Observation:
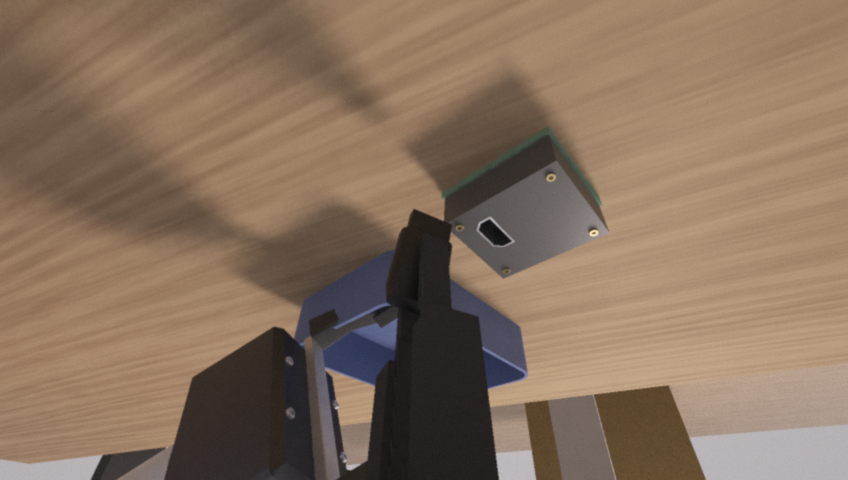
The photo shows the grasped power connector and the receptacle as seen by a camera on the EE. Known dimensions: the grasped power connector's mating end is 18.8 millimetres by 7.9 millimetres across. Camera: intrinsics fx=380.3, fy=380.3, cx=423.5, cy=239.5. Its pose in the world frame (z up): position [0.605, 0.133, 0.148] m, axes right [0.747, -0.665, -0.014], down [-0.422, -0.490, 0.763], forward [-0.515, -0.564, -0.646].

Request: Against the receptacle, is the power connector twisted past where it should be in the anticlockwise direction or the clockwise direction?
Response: anticlockwise

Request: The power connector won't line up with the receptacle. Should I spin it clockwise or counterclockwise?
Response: Spin it 24° clockwise.

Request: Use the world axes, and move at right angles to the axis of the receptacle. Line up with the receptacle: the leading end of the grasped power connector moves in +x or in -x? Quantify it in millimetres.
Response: +x, 14 mm

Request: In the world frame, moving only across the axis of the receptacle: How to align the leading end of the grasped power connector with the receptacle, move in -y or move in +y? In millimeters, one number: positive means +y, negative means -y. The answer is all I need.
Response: -31

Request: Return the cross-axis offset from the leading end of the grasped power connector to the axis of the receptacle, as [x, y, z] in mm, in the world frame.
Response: [14.0, -30.9, 2.6]

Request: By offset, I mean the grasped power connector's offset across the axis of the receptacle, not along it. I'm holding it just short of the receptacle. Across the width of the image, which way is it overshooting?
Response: To the left.

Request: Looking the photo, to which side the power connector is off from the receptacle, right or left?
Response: Left

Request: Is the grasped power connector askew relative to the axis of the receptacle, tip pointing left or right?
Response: right

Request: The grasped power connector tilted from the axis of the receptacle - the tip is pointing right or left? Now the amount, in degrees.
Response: right, 6 degrees

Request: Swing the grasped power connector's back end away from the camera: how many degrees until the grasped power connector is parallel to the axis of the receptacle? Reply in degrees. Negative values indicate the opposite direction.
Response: -5

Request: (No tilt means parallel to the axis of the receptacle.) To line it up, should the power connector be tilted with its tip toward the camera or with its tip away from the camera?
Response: Tilt it 5° with its tip away from the camera.

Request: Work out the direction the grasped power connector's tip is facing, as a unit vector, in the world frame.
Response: [0.14, -0.07, -0.99]

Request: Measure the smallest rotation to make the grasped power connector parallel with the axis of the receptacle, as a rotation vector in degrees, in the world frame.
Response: [-1, 8, -1]

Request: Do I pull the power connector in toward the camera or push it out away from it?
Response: Push it out away from the camera, 16 mm.

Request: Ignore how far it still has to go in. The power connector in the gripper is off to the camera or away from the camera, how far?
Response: To the camera, 16 mm.
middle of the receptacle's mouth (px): [493, 234]
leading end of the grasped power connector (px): [429, 221]
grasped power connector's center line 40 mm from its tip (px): [413, 298]
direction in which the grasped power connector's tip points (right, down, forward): [0.16, -0.78, 0.61]
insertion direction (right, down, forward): [0.07, -0.72, 0.69]
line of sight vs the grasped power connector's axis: 50 degrees
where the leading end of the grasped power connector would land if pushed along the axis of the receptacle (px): [430, 209]
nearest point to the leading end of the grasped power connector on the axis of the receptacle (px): [494, 245]
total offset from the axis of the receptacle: 34 mm
